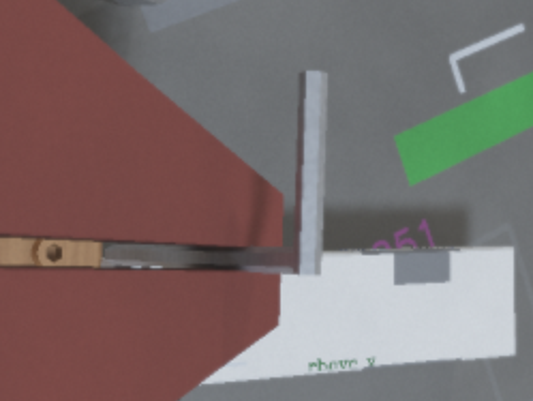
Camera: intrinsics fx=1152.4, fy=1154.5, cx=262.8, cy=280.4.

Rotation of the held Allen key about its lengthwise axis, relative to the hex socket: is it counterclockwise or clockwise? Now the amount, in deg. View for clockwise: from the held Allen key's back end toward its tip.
Can't tell exactly from this view: somewhere between 12° clockwise and 18° counterclockwise. I'd look again from closer, or from another side.
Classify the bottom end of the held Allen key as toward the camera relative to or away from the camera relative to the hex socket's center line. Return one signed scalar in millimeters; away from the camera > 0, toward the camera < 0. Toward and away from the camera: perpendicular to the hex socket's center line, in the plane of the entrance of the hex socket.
+0.1
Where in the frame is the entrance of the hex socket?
(54, 252)
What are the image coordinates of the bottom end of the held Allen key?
(112, 254)
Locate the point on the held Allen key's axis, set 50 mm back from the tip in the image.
(263, 259)
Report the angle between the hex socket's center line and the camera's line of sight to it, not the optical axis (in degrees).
18°
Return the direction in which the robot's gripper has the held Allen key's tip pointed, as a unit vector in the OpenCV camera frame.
[-0.48, -0.03, 0.88]
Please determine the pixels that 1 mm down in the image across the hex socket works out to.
5.5
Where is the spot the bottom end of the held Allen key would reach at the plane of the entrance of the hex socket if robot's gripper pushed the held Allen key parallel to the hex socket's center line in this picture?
(54, 252)
